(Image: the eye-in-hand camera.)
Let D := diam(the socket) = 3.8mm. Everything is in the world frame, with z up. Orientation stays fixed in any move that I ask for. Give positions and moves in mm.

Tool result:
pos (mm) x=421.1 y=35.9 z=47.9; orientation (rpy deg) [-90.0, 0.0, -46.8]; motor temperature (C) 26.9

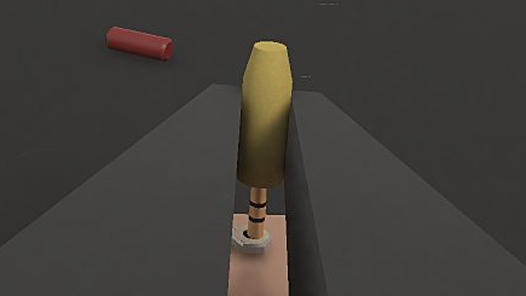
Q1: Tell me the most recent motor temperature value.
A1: 26.9 C

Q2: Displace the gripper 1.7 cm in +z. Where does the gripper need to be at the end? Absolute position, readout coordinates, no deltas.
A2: x=421.1 y=35.9 z=64.9

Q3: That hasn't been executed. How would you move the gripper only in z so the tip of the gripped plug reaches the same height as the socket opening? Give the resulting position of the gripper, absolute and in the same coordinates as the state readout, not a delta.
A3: x=421.1 y=35.9 z=44.9
